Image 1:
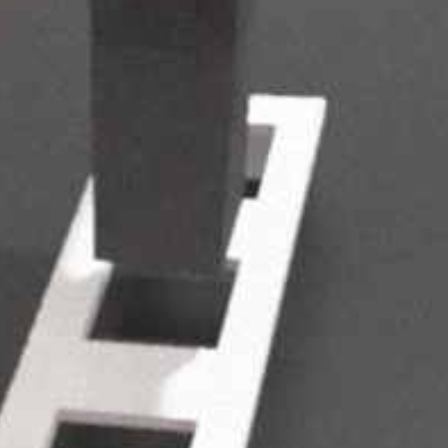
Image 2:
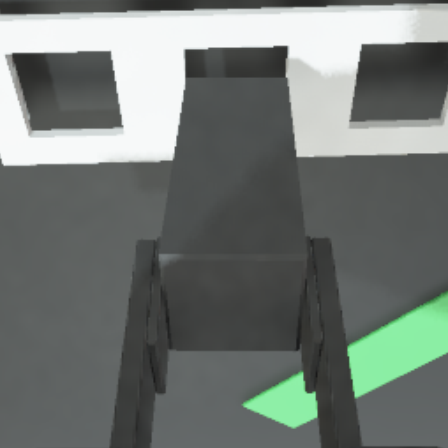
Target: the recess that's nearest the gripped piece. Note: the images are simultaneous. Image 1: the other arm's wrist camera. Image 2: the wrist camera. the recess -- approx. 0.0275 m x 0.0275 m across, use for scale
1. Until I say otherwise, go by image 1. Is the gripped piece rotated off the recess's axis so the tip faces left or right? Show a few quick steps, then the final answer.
Tip at (169, 233)
30 mm back along its center line: (174, 101)
If it were straight, that would be at (153, 103)
The difference has a component of 20.4 px right
At about 5.57 px/mm, that's 20.4 / 5.57 = 3.7 mm
Its back end leans asin(3.7 / 30) = 7° that way, so its tip points left
=> Left
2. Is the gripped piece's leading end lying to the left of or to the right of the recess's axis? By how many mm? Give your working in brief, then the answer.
Tip at (169, 233), recess at (163, 298)
Gap along the axis ≈ 16.4 mm
Pushed straight in, it lands at (177, 297)
Its miss has a component of 13.8 px right
Scale that way ≈ 5.02 px/mm
Offset = 13.8 / 5.02 = 2.7 mm
=> 2.7 mm right
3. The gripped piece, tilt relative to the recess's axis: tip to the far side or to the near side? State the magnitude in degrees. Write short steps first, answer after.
If it were straight, the gripped piece would be seen about 51° from end-on
It's seen about 52° from end-on
Its back end leans 52 - 51 = 1° to the far side, so its tip points to the near side
=> 1° to the near side
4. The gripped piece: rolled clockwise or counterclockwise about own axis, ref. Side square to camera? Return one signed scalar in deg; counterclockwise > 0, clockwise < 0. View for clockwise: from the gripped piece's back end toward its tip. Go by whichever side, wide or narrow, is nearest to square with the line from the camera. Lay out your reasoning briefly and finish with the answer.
Across its tip, its midline runs from (111, 224) to (228, 242)
Square to the camera, that would run from (109, 231) to (229, 235)
So it's rolled about 10° clockwise
=> -10
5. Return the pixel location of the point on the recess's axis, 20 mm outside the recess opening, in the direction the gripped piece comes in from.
(153, 219)
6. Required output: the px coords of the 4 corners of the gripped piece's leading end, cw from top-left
(124, 190), (238, 207), (217, 279), (97, 261)
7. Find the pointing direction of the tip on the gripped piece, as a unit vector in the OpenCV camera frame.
[-0.04, 0.71, 0.70]
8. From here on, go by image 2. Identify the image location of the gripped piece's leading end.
(236, 120)
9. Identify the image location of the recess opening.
(236, 92)
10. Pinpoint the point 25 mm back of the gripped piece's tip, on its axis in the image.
(235, 177)
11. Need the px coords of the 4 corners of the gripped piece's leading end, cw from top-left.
(189, 79), (284, 78), (280, 158), (193, 158)
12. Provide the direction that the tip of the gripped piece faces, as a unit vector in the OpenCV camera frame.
[0.02, -0.63, 0.77]
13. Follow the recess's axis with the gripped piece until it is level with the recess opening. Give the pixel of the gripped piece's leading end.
(234, 83)
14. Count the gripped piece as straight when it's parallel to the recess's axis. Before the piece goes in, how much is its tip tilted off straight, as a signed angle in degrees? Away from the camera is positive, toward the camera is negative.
+7°
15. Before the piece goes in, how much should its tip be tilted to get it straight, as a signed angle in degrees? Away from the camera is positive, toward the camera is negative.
-7°
